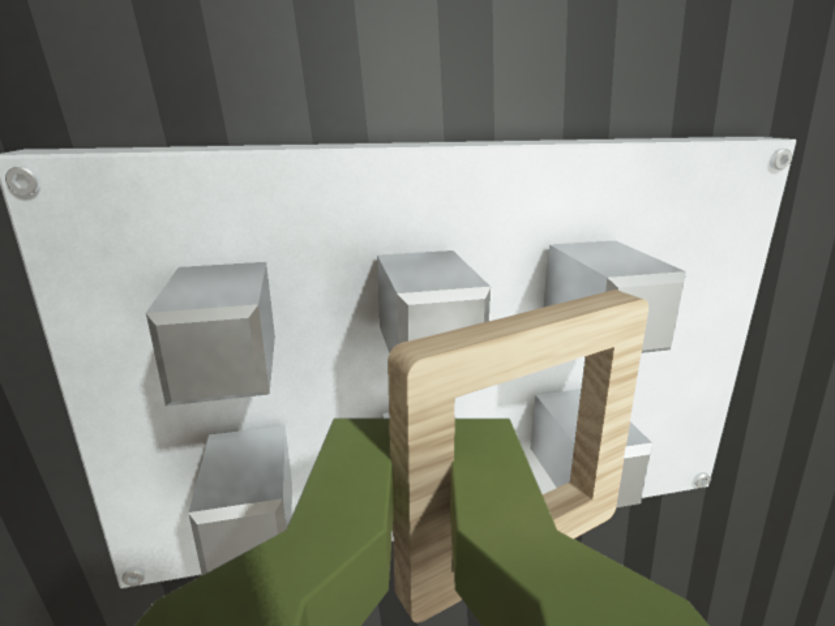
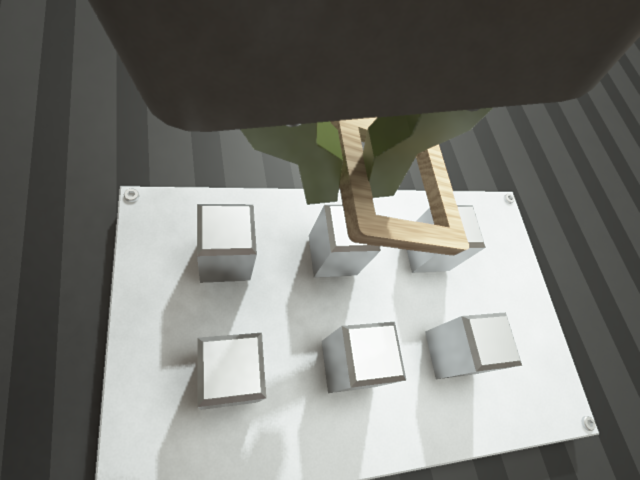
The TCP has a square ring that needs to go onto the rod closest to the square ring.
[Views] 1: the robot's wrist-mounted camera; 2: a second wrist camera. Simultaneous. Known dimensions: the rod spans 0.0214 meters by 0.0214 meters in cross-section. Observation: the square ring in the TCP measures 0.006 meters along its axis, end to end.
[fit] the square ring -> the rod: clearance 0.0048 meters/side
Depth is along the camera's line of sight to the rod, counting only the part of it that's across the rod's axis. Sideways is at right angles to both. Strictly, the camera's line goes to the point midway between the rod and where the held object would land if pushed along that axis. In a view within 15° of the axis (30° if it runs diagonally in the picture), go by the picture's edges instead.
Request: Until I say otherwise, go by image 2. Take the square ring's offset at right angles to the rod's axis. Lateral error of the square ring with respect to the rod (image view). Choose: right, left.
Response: Right
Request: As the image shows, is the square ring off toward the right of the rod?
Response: Yes
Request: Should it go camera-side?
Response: No.
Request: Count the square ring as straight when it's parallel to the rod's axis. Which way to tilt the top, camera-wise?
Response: Toward the camera.
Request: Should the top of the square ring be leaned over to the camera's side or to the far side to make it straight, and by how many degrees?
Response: To the camera's side, 12.6 degrees.
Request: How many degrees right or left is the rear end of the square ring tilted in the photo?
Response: 13.0° right.
